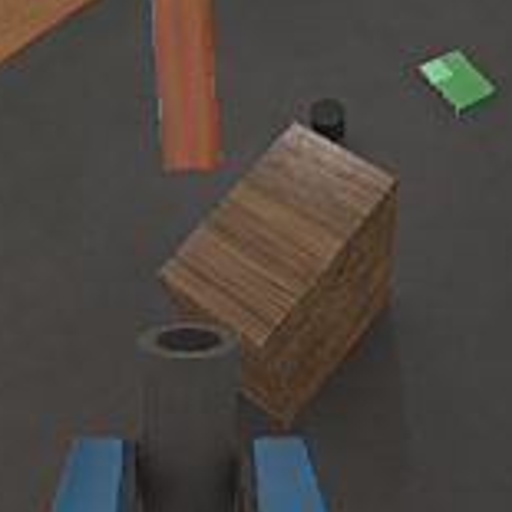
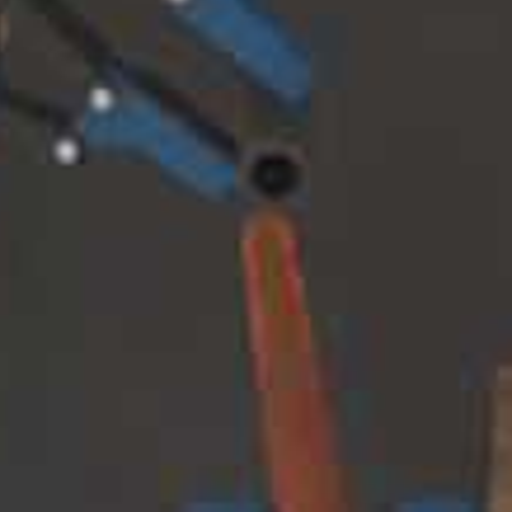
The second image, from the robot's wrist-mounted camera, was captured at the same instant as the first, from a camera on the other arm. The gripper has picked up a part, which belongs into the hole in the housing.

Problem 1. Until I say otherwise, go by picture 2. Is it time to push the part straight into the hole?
No. Tilt the part's tail end 6 degrees left, pivoting on its tip. Then slide it straight in.
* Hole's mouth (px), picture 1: [188, 339]
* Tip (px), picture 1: [191, 169]
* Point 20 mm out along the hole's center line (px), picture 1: [188, 210]
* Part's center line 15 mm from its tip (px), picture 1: [184, 65]
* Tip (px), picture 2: [265, 232]
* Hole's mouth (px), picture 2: [274, 175]
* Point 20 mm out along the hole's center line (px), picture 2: [270, 217]
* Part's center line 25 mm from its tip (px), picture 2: [276, 300]
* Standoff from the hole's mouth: 26.1 mm
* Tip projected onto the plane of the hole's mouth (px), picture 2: [270, 176]
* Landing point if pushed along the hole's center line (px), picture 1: [191, 340]
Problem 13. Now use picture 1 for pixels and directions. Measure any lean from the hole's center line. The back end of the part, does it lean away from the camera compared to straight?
Yes
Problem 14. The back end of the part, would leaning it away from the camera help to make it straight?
No
